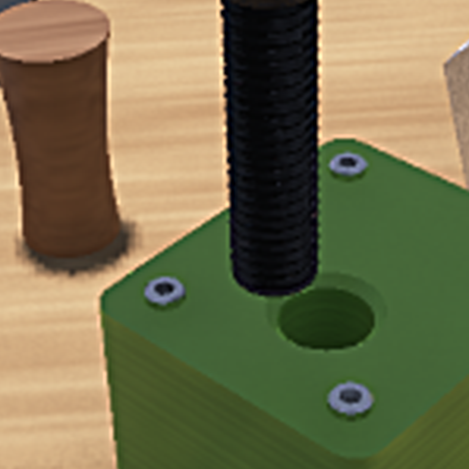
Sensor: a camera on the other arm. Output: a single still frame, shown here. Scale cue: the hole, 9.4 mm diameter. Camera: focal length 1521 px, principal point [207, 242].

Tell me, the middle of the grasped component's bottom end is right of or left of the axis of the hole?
Left
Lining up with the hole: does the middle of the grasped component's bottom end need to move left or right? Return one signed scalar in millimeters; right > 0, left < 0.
4.7
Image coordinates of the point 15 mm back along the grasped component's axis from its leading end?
[272, 132]
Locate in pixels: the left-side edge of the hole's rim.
[277, 310]
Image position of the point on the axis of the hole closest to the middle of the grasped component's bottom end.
[326, 234]
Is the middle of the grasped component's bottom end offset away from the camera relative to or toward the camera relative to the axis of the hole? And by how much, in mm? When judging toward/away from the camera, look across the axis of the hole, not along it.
5.4 mm toward
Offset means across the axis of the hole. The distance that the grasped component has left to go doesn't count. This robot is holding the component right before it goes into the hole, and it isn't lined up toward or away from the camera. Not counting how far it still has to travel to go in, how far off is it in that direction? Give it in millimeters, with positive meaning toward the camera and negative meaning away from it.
+5.4 mm
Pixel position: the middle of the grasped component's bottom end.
[274, 271]
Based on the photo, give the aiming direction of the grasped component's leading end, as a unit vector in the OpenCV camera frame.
[0.04, 0.79, 0.61]
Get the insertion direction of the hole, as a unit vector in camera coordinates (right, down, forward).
[0.04, 0.79, 0.61]
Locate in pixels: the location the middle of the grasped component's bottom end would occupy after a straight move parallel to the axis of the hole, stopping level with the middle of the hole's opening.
[276, 347]
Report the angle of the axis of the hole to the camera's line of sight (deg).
50
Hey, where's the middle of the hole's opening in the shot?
[326, 309]
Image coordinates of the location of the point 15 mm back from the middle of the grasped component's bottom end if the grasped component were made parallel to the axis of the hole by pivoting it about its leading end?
[272, 132]
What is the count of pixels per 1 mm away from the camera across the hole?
6.7
